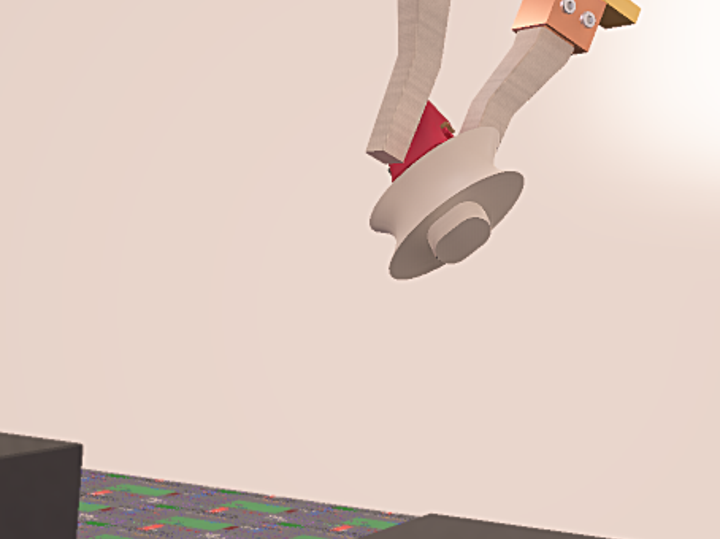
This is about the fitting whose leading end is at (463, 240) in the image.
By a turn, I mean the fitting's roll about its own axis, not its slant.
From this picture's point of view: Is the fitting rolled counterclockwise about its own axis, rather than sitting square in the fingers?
no

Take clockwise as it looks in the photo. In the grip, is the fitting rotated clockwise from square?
yes

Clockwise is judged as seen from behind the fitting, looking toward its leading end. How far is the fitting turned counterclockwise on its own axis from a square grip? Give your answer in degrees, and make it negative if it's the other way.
13

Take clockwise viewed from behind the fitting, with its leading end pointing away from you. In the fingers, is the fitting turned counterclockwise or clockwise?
counterclockwise
